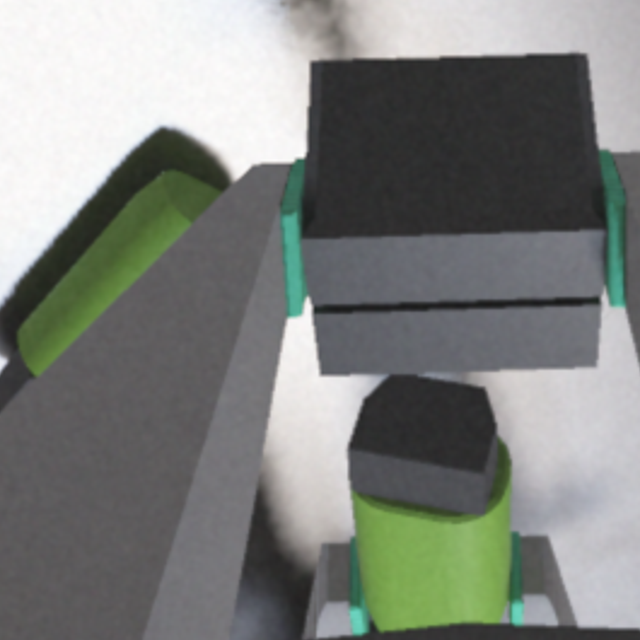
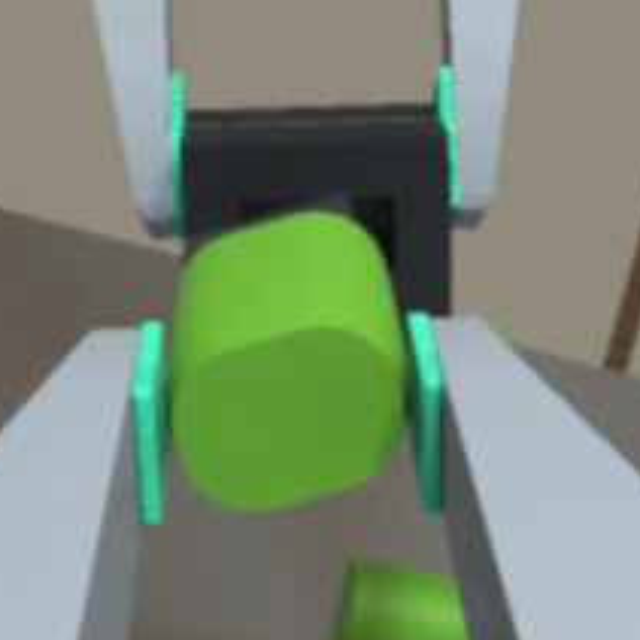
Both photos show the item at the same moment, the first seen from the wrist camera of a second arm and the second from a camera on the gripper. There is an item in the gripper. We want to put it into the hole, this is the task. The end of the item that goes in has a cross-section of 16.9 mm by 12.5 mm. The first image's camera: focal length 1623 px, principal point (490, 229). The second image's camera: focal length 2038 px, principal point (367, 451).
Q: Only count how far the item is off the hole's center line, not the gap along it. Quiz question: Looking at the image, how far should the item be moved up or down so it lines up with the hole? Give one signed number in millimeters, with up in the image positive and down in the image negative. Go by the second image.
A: -3 mm

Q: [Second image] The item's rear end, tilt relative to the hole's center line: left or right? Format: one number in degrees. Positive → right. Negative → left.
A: 0

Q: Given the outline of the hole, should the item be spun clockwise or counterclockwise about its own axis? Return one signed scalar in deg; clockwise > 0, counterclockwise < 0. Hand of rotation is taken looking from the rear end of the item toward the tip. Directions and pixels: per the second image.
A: 15

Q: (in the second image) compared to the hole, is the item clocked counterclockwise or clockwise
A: counterclockwise
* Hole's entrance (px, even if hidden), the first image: (455, 281)
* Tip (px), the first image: (427, 418)
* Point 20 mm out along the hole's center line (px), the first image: (459, 385)
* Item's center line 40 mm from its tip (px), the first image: (436, 582)
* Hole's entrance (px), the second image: (318, 254)
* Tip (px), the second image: (283, 273)
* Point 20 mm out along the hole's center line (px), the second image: (323, 301)
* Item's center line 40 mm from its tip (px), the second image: (287, 393)
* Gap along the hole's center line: 22 mm
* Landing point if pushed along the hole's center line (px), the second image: (281, 224)
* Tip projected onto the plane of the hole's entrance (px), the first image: (420, 306)

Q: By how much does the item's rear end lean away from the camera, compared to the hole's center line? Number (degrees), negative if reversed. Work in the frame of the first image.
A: 0
